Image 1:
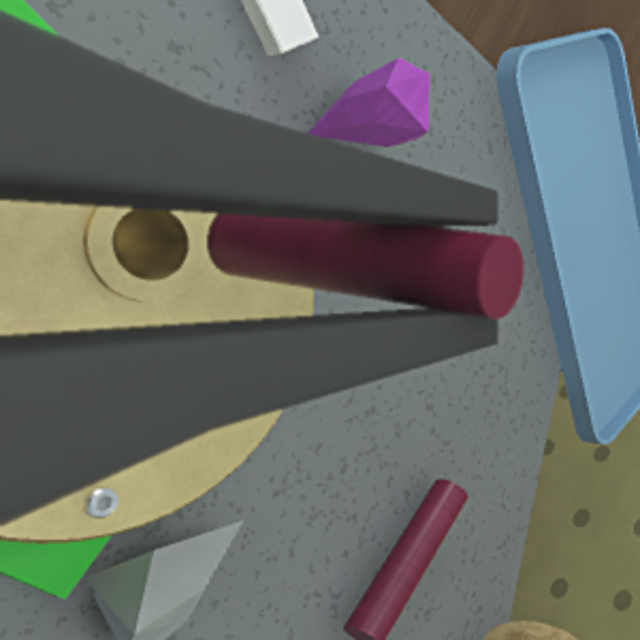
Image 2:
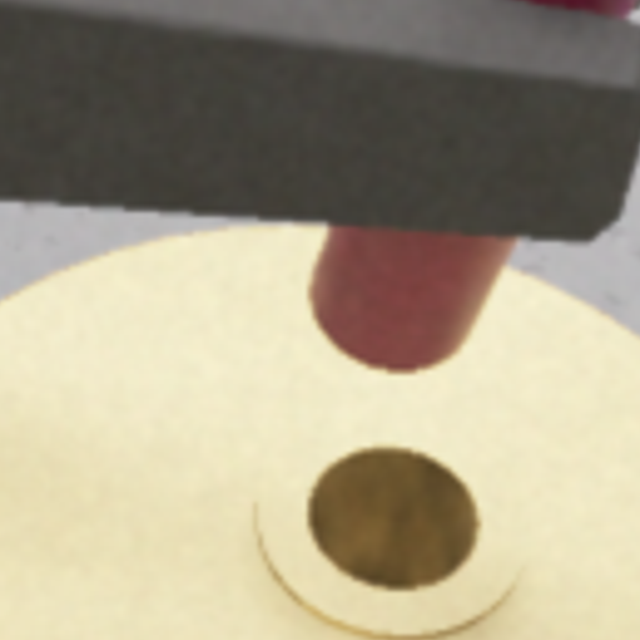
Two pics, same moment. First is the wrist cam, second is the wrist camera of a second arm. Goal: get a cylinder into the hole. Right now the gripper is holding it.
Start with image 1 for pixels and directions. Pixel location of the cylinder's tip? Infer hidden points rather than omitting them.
[239, 239]
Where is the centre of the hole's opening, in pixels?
[152, 243]
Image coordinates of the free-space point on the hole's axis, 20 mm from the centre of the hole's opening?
[213, 241]
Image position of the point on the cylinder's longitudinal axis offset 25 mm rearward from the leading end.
[343, 254]
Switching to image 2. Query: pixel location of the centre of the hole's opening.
[393, 517]
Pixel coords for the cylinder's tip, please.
[392, 298]
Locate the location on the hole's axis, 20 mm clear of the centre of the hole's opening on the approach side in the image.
[419, 396]
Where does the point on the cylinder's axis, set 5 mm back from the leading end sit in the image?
[405, 270]
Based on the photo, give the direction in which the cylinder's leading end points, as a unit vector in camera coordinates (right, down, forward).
[-0.06, 0.47, 0.88]
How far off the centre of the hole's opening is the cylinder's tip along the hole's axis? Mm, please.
33 mm
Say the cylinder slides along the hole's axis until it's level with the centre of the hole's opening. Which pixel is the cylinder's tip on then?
[352, 508]
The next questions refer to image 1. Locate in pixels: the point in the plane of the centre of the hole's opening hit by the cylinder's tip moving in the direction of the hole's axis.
[133, 241]
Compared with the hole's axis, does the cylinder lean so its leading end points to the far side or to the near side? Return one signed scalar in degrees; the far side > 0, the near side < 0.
-6
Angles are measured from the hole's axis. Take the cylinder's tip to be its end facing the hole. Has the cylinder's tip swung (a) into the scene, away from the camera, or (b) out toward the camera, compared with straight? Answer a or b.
b
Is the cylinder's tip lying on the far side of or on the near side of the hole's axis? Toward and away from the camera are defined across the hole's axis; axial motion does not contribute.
near side
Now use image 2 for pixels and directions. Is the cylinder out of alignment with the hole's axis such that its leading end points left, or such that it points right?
left
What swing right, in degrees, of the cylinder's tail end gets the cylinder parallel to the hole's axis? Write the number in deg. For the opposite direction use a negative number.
-6
